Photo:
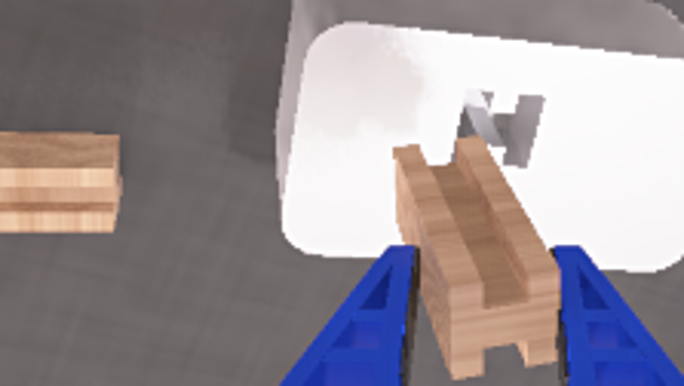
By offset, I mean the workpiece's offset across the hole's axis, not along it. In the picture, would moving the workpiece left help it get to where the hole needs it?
No

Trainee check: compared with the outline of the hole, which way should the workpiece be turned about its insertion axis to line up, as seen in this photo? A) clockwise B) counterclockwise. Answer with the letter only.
A

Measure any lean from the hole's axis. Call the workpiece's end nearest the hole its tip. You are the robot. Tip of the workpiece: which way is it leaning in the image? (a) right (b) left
b

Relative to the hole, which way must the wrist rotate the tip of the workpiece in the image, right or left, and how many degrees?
Right, 3 degrees

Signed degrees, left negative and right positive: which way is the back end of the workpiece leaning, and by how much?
+3°

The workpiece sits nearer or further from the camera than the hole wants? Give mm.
Nearer, 10.6 mm.

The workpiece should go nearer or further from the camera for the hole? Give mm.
Further, 10.6 mm.
